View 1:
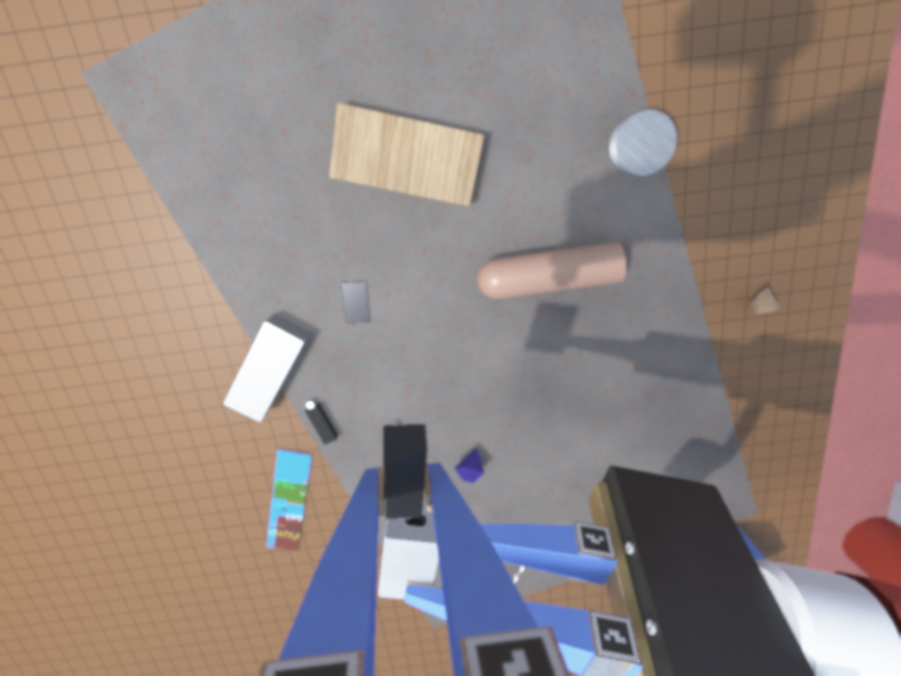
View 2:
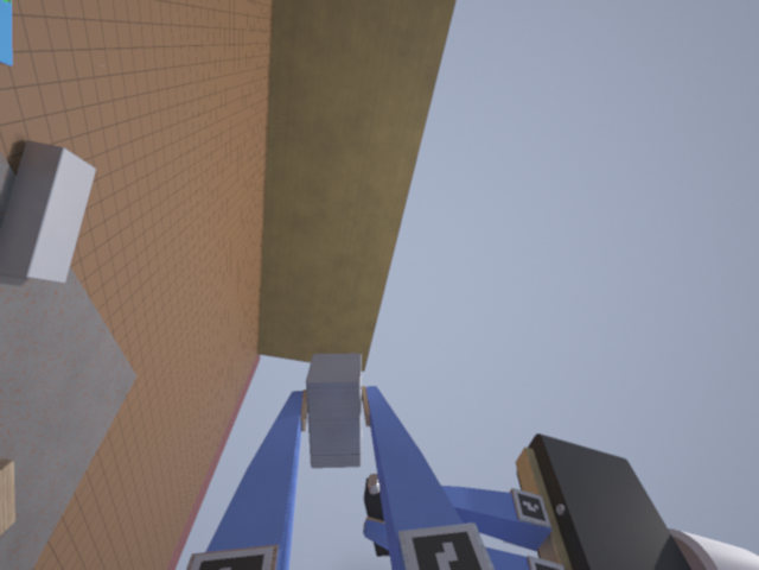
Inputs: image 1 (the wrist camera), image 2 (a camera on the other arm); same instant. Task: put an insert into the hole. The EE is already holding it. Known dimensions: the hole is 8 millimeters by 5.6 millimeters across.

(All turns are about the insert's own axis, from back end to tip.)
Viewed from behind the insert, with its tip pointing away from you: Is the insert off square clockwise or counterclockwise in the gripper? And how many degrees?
Clockwise, 1°
